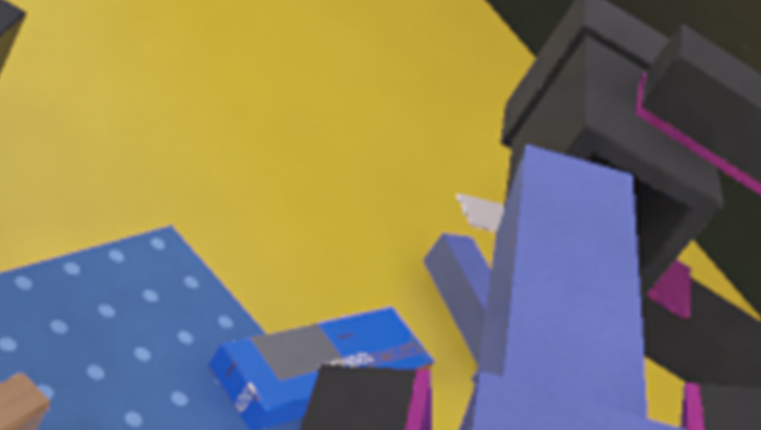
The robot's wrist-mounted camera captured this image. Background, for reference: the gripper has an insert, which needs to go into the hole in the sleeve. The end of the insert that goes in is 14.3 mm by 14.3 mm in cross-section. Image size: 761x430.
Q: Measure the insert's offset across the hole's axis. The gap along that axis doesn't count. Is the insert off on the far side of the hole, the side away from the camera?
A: No
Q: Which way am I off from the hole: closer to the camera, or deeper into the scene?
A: Closer to the camera.
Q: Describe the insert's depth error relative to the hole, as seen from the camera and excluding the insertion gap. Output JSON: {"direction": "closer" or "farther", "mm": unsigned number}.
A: {"direction": "closer", "mm": 8.2}
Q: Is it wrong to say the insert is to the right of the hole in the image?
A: Yes
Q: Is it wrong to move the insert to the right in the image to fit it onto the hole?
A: No
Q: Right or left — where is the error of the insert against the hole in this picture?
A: Left
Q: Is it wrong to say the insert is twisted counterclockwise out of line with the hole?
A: No
